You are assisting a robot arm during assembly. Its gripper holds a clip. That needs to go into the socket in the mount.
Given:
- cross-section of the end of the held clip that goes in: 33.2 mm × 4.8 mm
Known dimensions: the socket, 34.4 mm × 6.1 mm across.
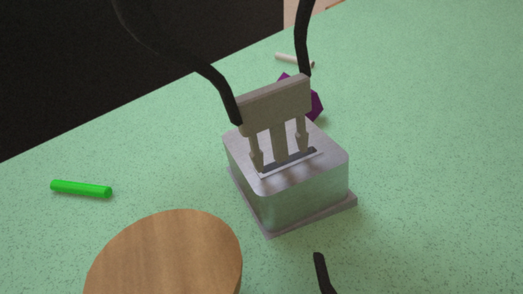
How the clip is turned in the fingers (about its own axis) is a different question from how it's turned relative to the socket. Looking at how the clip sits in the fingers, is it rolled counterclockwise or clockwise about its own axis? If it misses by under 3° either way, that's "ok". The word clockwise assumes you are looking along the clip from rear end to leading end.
clockwise
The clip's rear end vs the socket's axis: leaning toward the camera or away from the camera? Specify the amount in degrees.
toward, 1.1°
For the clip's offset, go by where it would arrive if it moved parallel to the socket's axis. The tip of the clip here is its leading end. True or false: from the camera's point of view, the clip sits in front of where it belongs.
True
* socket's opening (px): (288, 159)
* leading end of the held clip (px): (281, 159)
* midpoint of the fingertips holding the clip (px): (273, 100)
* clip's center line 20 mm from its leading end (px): (277, 129)
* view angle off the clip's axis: 48.3°
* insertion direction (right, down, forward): [0.16, 0.78, 0.61]
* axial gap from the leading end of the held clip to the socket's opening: 5.9 mm
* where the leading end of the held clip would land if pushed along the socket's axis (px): (282, 167)
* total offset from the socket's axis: 7.1 mm
